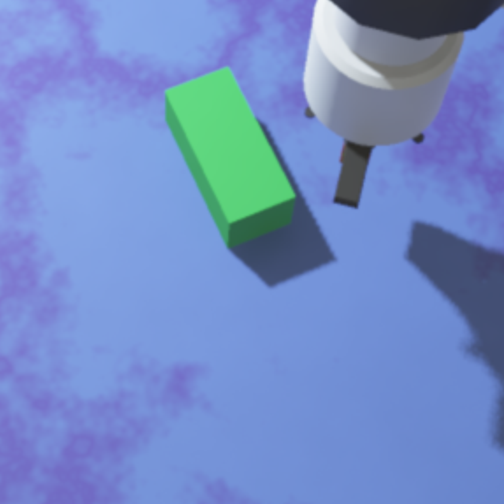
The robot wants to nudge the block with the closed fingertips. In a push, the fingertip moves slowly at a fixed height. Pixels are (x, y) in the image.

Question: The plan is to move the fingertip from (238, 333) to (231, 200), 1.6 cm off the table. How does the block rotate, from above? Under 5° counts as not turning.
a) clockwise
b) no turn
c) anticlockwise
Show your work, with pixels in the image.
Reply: In the image, it goes mostly up.
The center of mass is at (227, 157).
The push's line passes through the center of mass.
Pushing up, through the center of mass, slides it with almost no turn.
Answer: b
